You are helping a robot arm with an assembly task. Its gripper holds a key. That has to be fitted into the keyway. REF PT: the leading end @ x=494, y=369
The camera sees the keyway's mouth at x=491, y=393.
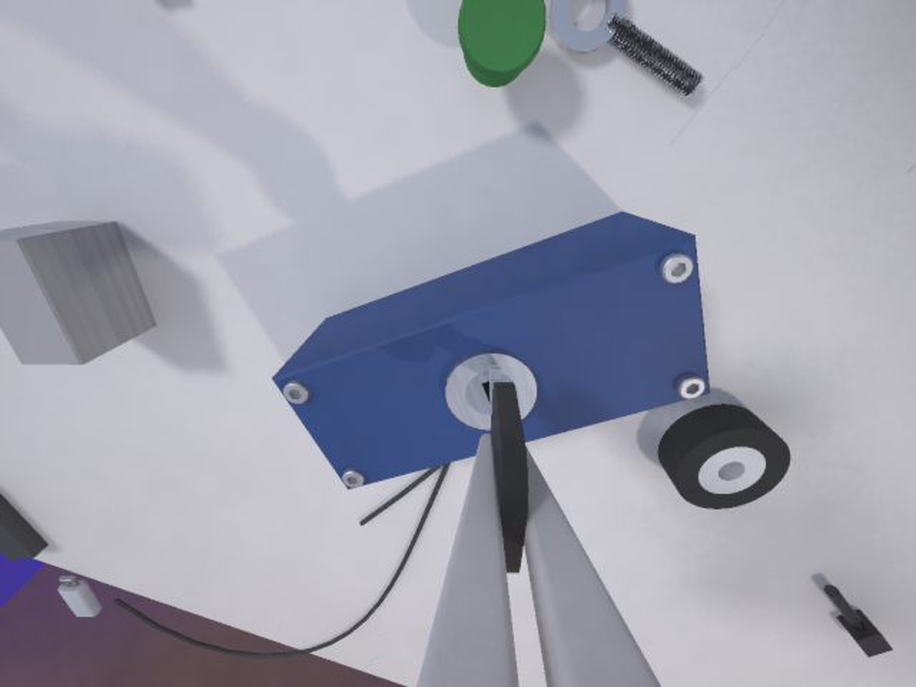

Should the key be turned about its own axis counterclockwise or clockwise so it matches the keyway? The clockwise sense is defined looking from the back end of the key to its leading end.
Counterclockwise
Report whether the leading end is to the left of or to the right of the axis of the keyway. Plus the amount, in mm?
1.5 mm right
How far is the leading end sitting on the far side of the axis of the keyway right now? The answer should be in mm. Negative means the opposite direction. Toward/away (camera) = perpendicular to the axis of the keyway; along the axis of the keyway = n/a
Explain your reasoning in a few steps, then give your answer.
Leading end at x=494, y=369, keyway at x=491, y=393
Gap along the axis ≈ 0.7 mm
Pushed straight in, it lands at x=493, y=367
Its miss has a component of 25.7 px to the near side
Scale that way ≈ 3.31 px/mm
Offset = 25.7 / 3.31 = 7.8 mm
So: -7.8
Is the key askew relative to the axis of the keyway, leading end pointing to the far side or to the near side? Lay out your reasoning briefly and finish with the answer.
If it were straight, the key would be seen about 30° from end-on
It's seen about 34° from end-on
Its back end leans 34 - 30 = 4° to the far side, so its leading end points to the near side
So: Near side
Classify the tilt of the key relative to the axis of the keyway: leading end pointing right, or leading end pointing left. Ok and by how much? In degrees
1° right
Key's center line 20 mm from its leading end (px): x=499, y=423
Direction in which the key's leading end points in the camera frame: [0.03, -0.50, 0.87]
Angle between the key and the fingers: 8°
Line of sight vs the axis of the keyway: 34°
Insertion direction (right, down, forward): [0.02, -0.44, 0.90]
